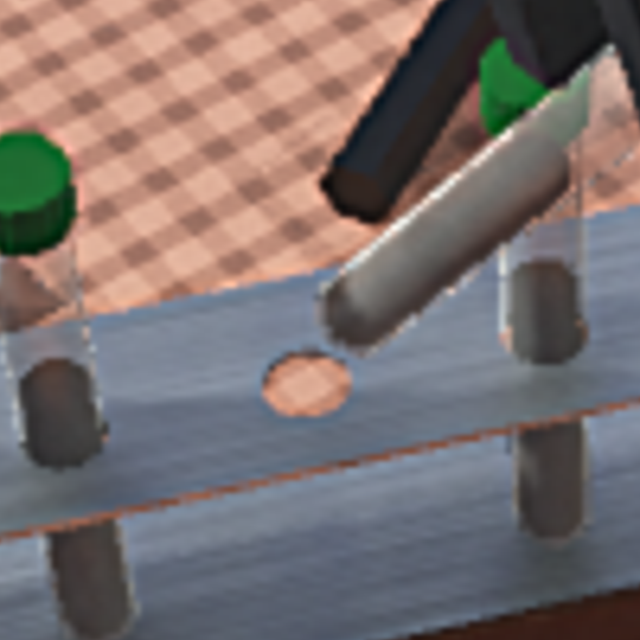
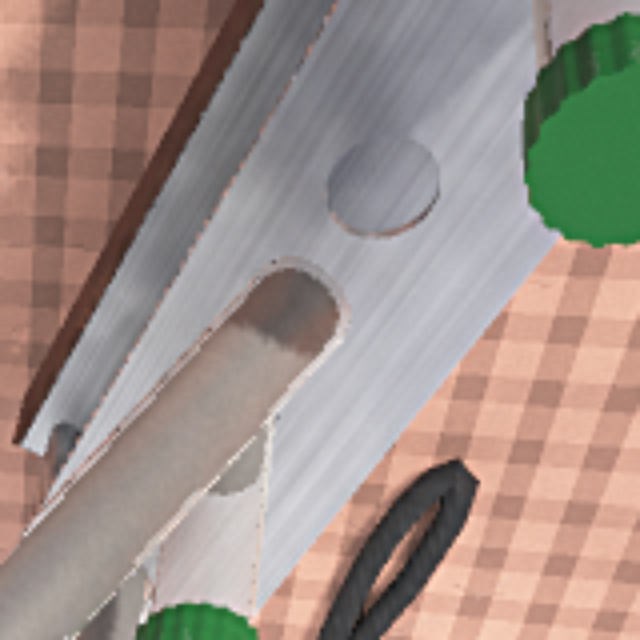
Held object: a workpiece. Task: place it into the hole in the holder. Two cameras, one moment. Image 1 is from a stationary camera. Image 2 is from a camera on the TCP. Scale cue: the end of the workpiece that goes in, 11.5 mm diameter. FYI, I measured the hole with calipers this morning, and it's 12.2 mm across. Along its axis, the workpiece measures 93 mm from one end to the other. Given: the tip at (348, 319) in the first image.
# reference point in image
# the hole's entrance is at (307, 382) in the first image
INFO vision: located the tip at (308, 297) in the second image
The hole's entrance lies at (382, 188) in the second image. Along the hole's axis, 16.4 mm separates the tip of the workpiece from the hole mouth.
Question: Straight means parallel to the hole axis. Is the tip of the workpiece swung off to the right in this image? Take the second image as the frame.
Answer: Yes.
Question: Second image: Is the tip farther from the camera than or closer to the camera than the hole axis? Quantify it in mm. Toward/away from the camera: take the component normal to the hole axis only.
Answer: Farther, 2.9 mm
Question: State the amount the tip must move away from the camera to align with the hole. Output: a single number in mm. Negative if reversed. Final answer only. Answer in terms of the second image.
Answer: -2.9
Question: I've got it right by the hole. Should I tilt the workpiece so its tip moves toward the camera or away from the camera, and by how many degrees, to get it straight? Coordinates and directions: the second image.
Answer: Tip away from the camera, 14.4°
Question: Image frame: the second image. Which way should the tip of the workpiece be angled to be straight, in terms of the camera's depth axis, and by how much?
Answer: Away from the camera, 14.4°
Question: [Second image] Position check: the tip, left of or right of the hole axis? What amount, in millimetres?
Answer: Left, 6.9 mm
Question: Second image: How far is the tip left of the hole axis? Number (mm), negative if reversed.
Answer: 6.9
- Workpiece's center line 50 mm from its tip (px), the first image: (533, 170)
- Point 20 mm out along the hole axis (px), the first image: (296, 285)
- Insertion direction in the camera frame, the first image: [0.01, 0.66, 0.75]
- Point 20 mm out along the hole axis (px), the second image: (377, 288)
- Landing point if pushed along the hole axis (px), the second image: (315, 216)
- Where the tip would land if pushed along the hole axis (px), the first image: (356, 398)
